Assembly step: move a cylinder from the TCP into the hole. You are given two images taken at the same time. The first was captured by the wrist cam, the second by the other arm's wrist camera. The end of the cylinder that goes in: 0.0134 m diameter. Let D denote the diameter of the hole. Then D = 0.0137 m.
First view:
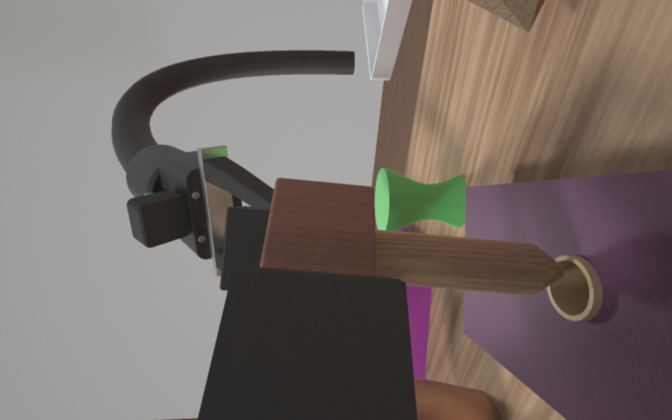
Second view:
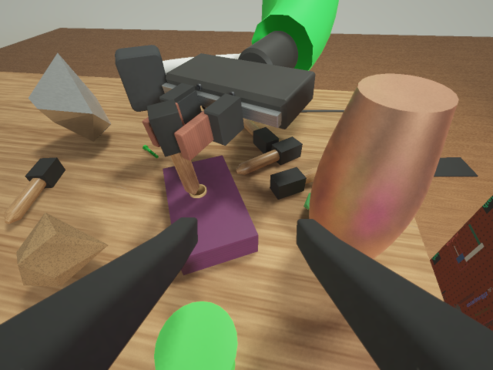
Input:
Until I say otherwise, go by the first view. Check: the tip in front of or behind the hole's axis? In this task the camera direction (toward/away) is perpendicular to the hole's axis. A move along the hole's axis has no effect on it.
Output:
Behind
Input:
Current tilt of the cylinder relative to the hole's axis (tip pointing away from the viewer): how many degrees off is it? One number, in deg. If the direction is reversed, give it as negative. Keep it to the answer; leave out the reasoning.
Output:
-0.4
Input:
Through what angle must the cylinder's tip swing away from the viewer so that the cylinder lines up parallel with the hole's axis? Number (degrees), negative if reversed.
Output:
0.4
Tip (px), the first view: (558, 271)
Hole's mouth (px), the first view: (567, 287)
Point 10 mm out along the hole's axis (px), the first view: (530, 287)
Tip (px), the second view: (194, 192)
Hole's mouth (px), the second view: (197, 190)
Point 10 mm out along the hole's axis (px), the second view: (195, 182)
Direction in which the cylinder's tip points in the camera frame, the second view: [0.10, 0.67, 0.73]
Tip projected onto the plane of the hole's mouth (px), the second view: (194, 193)
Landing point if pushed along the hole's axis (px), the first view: (559, 271)
